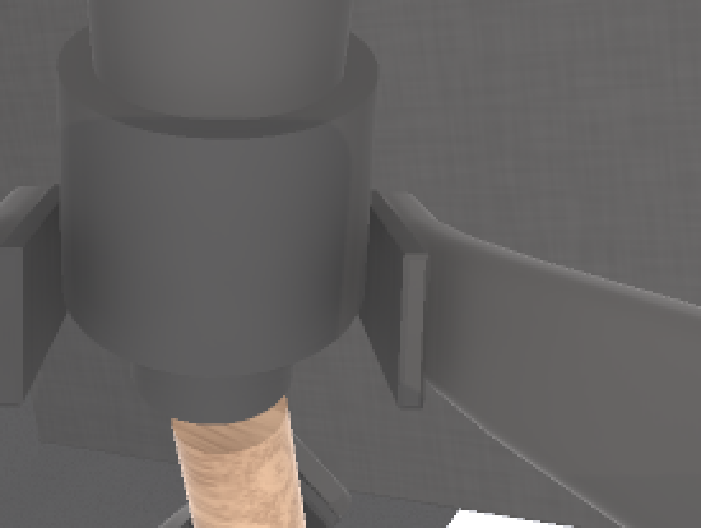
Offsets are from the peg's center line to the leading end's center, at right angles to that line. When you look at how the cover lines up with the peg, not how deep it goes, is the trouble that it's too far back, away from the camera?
No

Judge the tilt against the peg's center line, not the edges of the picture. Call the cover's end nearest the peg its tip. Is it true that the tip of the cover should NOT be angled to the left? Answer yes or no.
yes

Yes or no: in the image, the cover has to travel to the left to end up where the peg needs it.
No

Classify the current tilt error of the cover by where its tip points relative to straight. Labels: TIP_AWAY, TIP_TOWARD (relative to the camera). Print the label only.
TIP_AWAY

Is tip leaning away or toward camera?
away

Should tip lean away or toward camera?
toward
